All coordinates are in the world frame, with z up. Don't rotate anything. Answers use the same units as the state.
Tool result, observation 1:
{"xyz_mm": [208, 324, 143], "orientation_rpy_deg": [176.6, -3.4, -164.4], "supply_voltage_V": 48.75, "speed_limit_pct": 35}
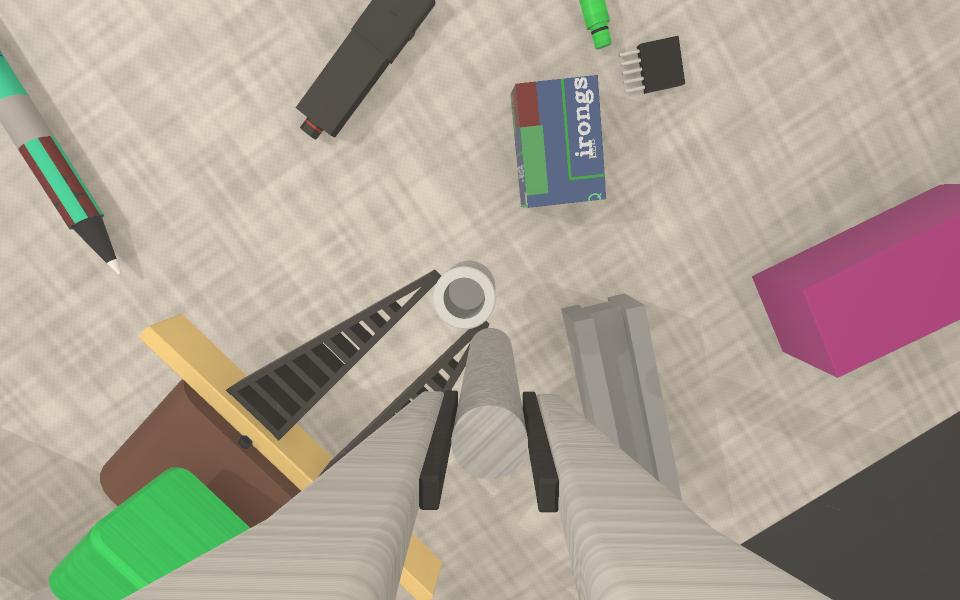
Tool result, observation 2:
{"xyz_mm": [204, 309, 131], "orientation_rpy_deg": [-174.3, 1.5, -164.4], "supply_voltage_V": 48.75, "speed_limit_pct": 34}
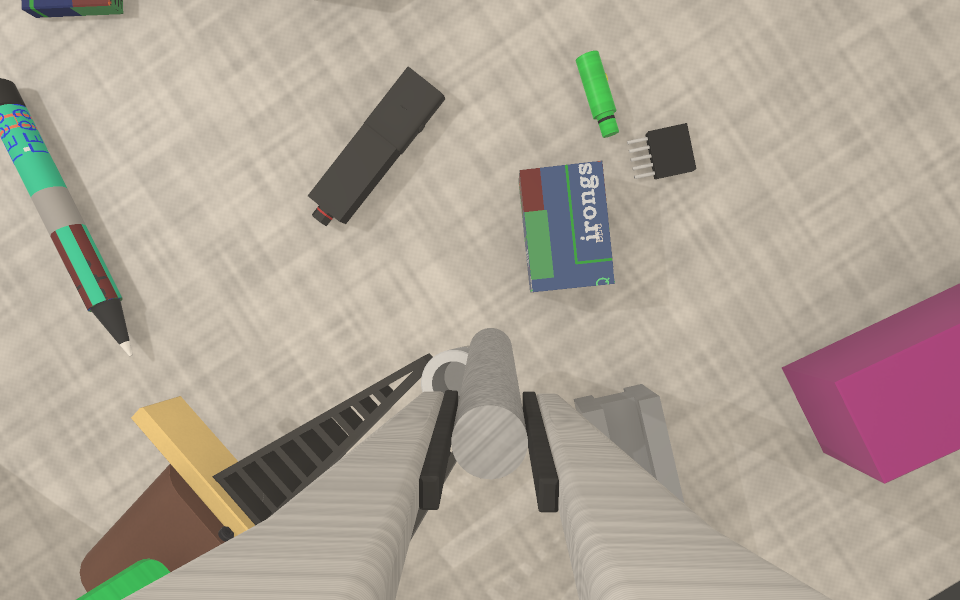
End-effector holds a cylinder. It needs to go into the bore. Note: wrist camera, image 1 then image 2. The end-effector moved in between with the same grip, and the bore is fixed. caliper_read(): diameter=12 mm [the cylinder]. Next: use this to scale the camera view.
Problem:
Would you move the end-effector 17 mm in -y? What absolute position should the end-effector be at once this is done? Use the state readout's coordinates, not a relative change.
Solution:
[204, 292, 131]
